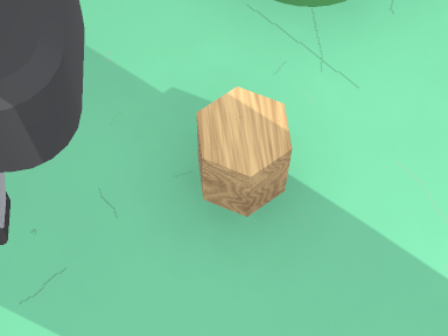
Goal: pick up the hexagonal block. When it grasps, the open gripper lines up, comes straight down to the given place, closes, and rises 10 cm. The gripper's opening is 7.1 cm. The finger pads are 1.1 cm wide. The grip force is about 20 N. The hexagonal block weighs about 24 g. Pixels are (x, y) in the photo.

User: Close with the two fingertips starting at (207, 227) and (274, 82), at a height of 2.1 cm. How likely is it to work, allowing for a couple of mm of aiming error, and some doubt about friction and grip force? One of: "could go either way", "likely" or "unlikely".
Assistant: likely
